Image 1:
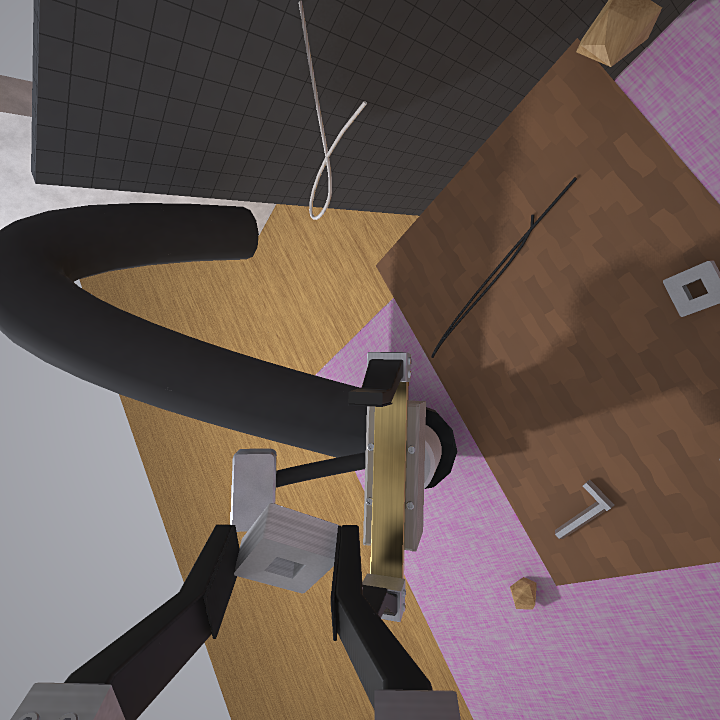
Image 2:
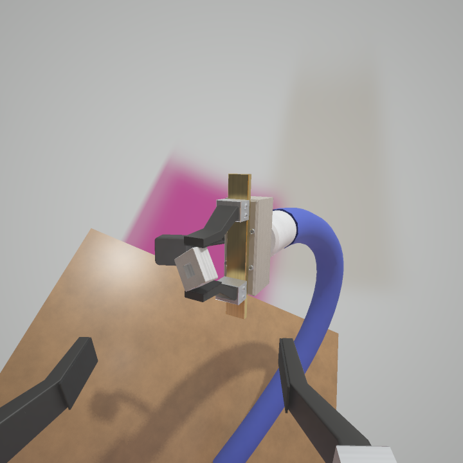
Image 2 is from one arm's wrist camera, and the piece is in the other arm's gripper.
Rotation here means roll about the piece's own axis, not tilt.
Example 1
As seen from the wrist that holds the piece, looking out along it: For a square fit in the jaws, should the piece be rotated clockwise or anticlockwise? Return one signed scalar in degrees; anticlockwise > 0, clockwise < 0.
32.0

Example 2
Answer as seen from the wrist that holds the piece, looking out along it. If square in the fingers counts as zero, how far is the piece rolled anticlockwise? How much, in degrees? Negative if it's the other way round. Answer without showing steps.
-32.0

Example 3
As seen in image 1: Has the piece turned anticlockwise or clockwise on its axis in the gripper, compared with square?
Clockwise
